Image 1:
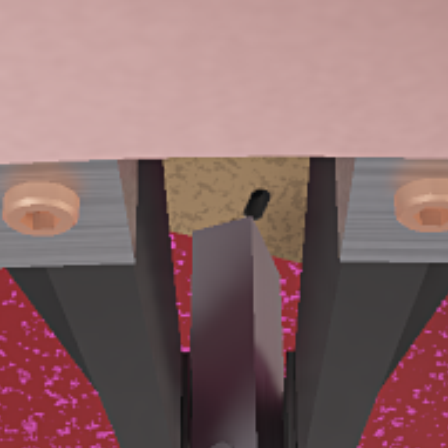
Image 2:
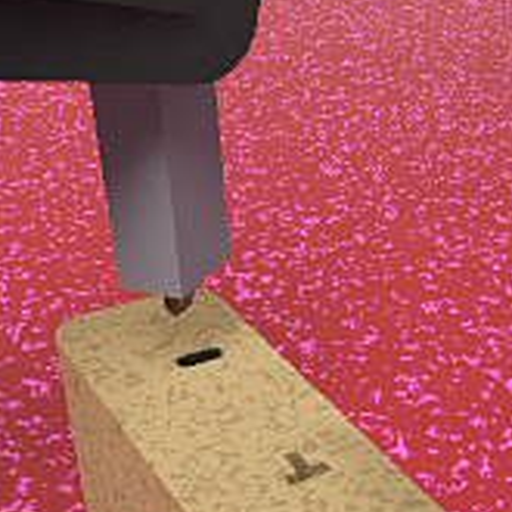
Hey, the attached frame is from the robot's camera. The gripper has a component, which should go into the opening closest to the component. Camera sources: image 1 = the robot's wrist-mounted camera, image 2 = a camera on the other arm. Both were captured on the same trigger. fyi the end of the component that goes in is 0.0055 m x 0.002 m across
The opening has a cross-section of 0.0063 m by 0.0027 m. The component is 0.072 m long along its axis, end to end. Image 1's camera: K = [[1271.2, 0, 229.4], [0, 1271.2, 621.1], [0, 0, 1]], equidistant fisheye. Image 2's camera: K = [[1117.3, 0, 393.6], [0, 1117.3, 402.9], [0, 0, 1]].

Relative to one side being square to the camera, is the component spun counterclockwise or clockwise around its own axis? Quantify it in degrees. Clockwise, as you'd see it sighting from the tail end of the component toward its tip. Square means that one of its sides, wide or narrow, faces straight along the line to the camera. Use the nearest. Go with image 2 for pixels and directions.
Unclear from this view: somewhere between 48.0° clockwise and 16.0° clockwise. I'd look again from closer, or from another side.

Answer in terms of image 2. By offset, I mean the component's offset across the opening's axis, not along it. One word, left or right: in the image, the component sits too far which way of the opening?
left

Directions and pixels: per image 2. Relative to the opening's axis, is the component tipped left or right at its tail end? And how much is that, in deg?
0.6° left

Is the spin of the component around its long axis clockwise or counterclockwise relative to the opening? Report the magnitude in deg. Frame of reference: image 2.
37.2° counterclockwise

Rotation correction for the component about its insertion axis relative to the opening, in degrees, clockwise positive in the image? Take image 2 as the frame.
+37.2

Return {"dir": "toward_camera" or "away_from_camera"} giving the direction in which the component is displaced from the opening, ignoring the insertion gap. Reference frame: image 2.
{"dir": "toward_camera"}

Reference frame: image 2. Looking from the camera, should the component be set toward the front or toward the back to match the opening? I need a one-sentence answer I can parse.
It should be set toward the back.
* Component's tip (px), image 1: (236, 229)
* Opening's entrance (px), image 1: (256, 204)
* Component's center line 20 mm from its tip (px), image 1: (238, 334)
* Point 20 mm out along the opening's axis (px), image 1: (254, 300)
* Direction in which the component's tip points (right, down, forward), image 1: [0.00, -0.87, 0.48]
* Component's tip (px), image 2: (181, 308)
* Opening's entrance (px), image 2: (199, 357)
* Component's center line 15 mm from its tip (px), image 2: (167, 193)
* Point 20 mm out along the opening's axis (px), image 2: (186, 217)
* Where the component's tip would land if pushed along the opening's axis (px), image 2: (188, 378)
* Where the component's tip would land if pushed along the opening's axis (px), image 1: (238, 182)
